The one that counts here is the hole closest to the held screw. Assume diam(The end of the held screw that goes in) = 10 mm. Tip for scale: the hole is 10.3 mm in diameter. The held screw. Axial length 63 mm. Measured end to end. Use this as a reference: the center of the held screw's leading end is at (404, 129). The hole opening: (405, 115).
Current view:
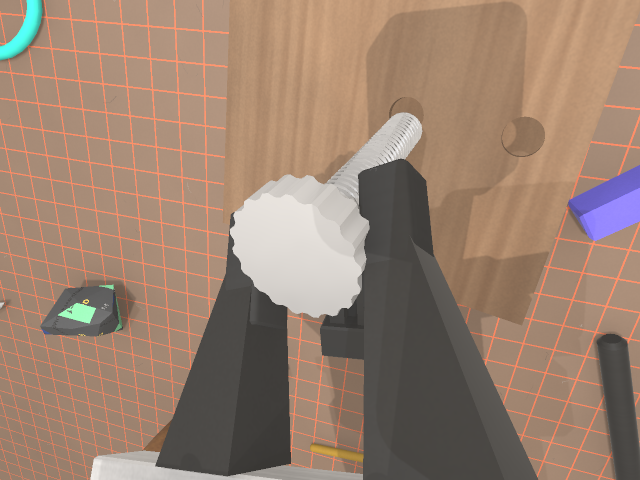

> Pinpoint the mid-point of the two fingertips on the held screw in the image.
(320, 197)
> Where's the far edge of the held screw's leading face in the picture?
(388, 133)
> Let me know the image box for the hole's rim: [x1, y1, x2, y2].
[388, 96, 423, 133]
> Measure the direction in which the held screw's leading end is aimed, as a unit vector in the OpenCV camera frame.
[0.43, -0.52, 0.74]
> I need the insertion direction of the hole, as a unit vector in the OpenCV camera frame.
[0.46, -0.30, 0.84]
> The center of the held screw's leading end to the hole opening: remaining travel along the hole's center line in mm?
8 mm
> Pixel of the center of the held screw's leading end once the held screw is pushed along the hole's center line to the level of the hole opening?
(413, 126)
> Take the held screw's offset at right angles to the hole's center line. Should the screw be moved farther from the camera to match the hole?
Yes
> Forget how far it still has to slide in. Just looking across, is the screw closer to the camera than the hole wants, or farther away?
closer
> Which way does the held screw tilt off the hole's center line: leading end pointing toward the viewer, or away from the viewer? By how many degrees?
3 degrees toward
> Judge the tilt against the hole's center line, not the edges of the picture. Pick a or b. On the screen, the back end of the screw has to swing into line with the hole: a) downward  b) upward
b
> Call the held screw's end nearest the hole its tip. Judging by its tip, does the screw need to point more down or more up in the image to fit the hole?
down
